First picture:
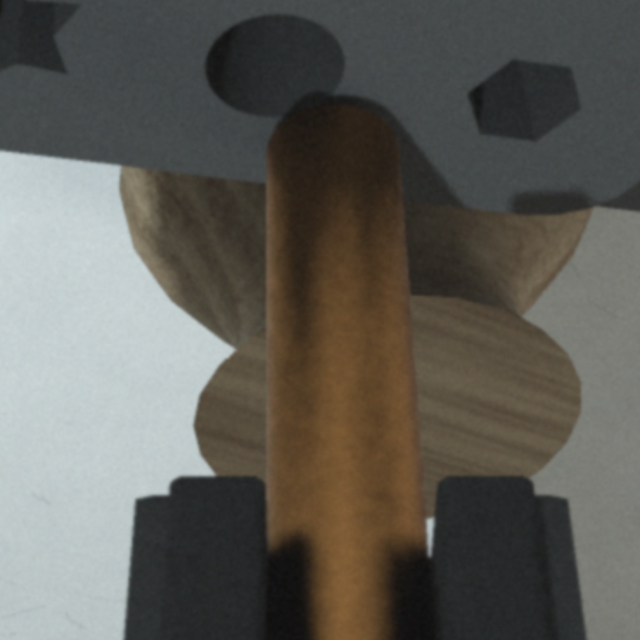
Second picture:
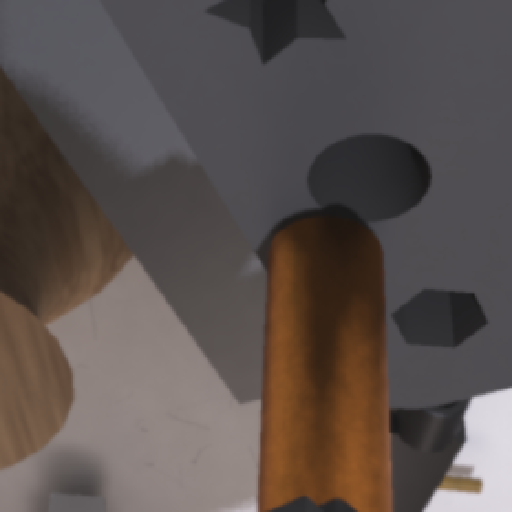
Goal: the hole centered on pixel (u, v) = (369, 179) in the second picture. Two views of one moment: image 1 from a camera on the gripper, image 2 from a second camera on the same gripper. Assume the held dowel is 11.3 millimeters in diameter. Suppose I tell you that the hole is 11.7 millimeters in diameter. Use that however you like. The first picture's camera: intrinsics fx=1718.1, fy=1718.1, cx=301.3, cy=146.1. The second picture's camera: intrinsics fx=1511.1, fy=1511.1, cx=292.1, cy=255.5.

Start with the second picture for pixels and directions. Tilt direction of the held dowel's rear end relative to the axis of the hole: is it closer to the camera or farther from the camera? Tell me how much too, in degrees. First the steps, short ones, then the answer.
Tip at [325, 250]
20 mm back along its center line: [325, 410]
If it were straight, that would be at [331, 415]
The difference has a component of 5.4 px closer to the camera
At about 6.74 px/mm, that's 5.4 / 6.74 = 0.8 mm
Its rear end leans asin(0.8 / 20) = 2° that way, so its tip points farther from the camera
Answer: Closer, 2 deg
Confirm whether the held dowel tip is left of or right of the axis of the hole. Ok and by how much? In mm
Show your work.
Tip at [325, 250], hole at [369, 179]
Gap along the axis ≈ 1.0 mm
Pushed straight in, it lands at [325, 242]
Its miss has a component of 46.4 px left
Scale that way ≈ 10.42 px/mm
Offset = 46.4 / 10.42 = 4.5 mm
Answer: Left, 4.5 mm
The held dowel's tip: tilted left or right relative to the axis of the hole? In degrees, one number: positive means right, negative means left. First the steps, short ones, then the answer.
Tip at [325, 250]
20 mm back along its center line: [325, 410]
If it were straight, that would be at [331, 415]
The difference has a component of 5.6 px left
At about 11.29 px/mm, that's 5.6 / 11.29 = 0.5 mm
Its rear end leans asin(0.5 / 20) = 1° that way, so its tip points right
Answer: 1
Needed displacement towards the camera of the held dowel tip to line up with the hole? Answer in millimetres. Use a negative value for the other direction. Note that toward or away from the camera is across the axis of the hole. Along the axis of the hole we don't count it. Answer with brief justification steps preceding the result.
The second picture: tip at [325, 250], hole at [369, 179]
The first picture: tip at [332, 142], hole at [275, 67]
Let g be the gap along the axis, d the offset away from the second picture's camera, and s the offset to the right in the second picture
s ≈ -4.5 mm
In the second picture it looks 6.6 mm out along the axis: 0.71 g + 0.71 d + 0.02 s = 6.6
In the first picture it looks 4.4 mm across the axis (right is positive): 0.82 d + 0.57 s = 4.4
Solving: g = 0.9 mm, d = 8.5 mm
Answer: 8.5
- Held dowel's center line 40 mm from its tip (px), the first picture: [347, 551]
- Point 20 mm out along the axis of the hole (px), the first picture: [288, 249]
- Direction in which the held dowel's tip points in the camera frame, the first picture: [-0.01, -0.71, 0.70]
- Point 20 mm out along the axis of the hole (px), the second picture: [379, 345]
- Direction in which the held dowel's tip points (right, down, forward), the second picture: [0.02, -0.71, 0.70]
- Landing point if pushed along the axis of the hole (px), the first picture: [331, 134]
